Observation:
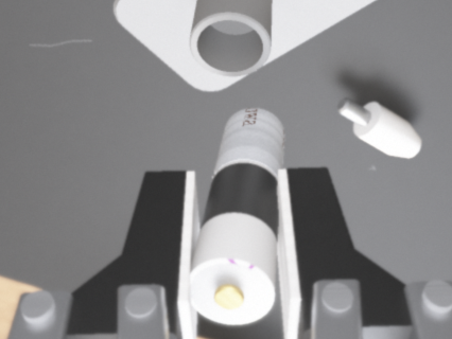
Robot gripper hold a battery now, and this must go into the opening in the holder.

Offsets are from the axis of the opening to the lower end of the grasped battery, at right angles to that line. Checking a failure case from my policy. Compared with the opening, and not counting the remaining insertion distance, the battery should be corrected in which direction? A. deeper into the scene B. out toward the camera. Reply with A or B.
B

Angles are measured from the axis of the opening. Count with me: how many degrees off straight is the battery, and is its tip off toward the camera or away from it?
16 degrees, away from the camera.

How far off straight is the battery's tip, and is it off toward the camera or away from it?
16°, away from the camera

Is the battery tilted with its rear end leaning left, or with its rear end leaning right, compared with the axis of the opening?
left

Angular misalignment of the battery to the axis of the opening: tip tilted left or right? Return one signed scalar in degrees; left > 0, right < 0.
-4

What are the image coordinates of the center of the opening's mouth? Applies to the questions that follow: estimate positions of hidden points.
(230, 47)

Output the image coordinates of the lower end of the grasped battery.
(254, 133)

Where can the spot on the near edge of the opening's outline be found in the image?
(231, 20)

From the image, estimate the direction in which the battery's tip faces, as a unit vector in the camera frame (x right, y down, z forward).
[0.10, -0.46, 0.88]

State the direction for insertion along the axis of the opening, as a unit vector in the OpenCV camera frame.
[0.05, -0.69, 0.73]

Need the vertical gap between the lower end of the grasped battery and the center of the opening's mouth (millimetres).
7.4 mm

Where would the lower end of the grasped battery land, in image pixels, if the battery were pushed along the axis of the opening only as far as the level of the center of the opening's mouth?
(255, 111)
